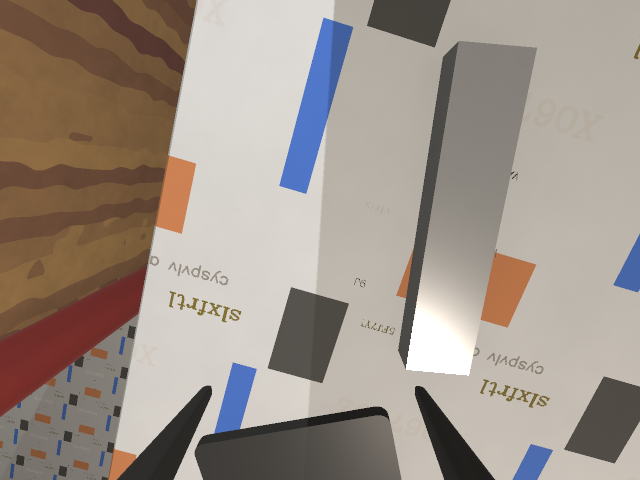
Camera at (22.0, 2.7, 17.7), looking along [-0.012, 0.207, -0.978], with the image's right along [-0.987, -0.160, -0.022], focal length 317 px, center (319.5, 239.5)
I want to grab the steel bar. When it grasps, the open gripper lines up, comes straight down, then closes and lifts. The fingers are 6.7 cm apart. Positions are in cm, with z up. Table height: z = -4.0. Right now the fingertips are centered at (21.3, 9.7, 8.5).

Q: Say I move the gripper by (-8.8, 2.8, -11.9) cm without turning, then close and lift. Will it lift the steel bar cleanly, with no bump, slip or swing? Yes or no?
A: No
